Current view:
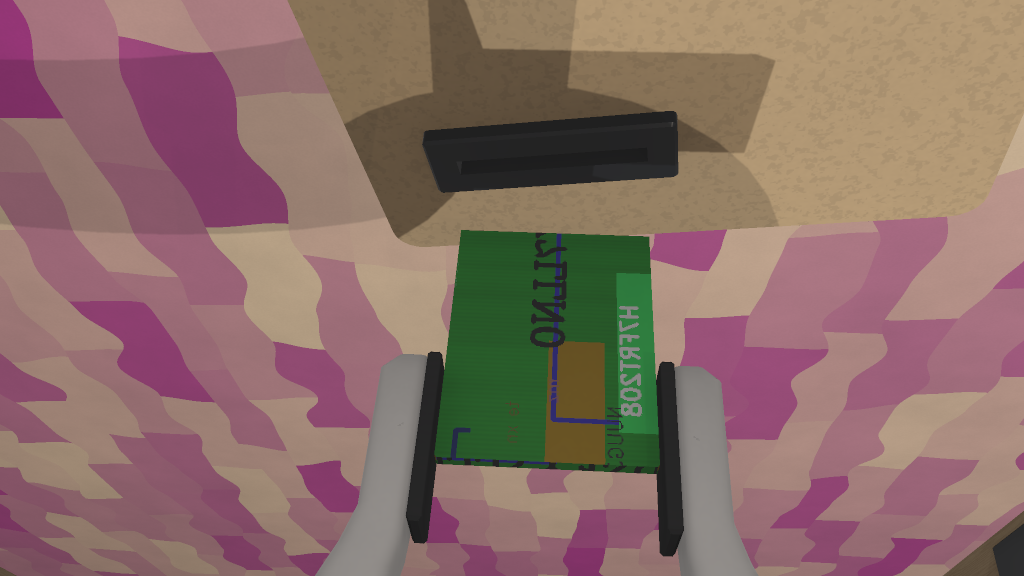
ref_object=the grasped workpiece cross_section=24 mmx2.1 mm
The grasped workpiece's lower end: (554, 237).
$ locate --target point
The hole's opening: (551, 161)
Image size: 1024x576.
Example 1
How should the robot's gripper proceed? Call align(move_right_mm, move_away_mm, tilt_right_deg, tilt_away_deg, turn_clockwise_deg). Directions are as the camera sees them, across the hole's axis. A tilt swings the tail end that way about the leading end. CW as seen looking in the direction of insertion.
align(-0.7, -5.3, 0, 4, -8)
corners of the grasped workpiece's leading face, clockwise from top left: (461, 228), (649, 235), (647, 245), (462, 239)
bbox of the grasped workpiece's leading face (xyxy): [461, 228, 649, 245]
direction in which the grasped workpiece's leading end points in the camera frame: [0.06, -0.80, 0.60]
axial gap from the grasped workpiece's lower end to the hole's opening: 8 mm
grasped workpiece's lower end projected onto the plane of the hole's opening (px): (555, 188)
